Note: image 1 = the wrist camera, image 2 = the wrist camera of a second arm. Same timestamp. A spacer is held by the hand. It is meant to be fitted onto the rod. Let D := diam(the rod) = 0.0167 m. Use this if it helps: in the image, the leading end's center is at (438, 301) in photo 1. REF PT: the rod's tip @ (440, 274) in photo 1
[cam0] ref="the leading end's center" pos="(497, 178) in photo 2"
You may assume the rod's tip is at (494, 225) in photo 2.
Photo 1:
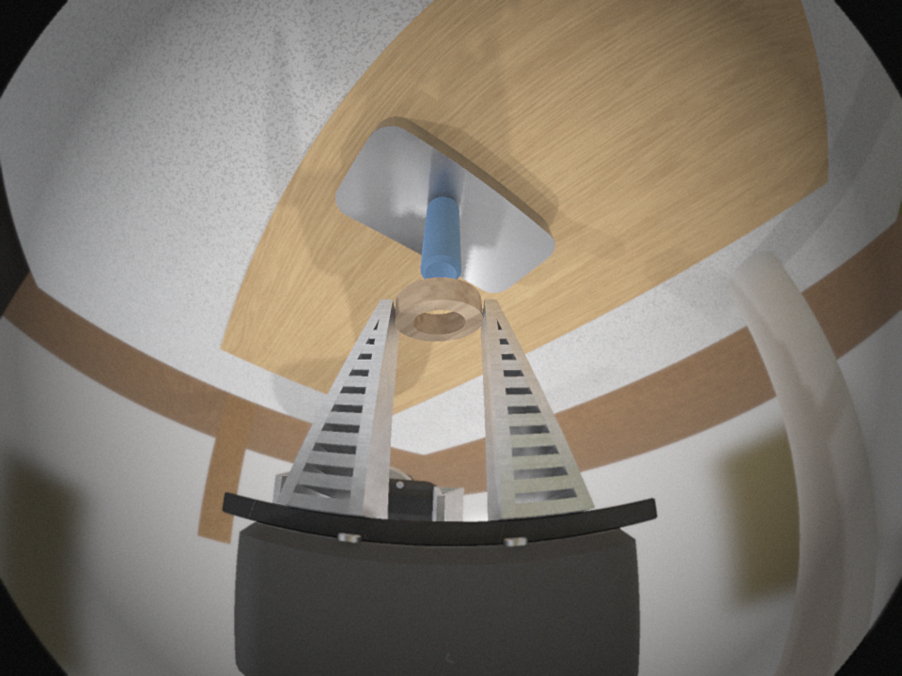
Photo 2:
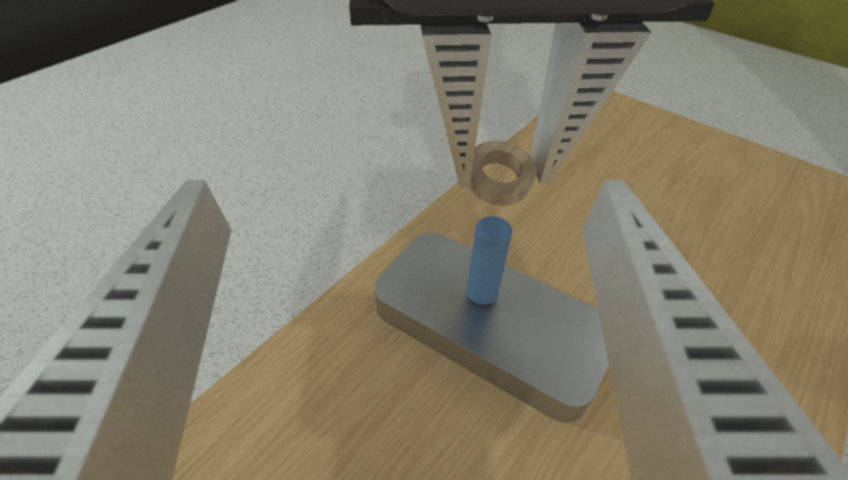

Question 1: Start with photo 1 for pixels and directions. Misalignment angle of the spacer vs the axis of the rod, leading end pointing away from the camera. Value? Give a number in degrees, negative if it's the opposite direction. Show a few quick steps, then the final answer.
If it were straight, the spacer would be seen about 48° from end-on
It's seen about 59° from end-on
Its rear end leans 59 - 48 = 11° further from the camera, so its leading end points nearer to the camera
Final answer: -11
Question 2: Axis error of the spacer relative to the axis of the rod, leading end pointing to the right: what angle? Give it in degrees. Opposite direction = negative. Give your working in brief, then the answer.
Leading end at (438, 301)
10 mm back along its center line: (439, 328)
If it were straight, that would be at (437, 325)
The difference has a component of 1.9 px to the right
At about 3.11 px/mm, that's 1.9 / 3.11 = 0.6 mm
Its rear end leans asin(0.6 / 10) = 3° that way, so its leading end points to the left
Final answer: -3
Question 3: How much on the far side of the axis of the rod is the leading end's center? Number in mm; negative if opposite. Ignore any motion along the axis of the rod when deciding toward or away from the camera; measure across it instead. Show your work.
Photo 1: leading end at (438, 301), rod at (440, 274)
Photo 2: leading end at (497, 178), rod at (494, 225)
Let g be the gap along the axis, d the offset away from photo 1's camera, and s the offset to the right in photo 1
s ≈ -0.5 mm
In photo 1 it looks 9.4 mm out along the axis: 0.68 g + 0.73 d = 9.4
In photo 2 it looks 19.9 mm out along the axis: 0.72 g - 0.68 d + 0.18 s = 19.9
Solving: g = 21.2 mm, d = -6.9 mm
Final answer: -6.9
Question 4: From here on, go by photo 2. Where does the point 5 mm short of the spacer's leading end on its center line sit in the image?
(500, 171)
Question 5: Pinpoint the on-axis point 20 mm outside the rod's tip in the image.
(500, 192)
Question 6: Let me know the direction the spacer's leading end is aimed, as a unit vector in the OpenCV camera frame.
[-0.09, 0.54, 0.84]
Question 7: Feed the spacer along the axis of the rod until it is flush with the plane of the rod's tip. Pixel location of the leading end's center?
(491, 215)
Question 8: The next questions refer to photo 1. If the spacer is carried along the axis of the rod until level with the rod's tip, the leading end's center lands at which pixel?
(439, 260)
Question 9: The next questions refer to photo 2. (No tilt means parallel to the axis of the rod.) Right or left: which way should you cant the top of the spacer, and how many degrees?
Left, 6 degrees
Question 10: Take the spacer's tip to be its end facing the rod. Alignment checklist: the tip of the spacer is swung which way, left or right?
left
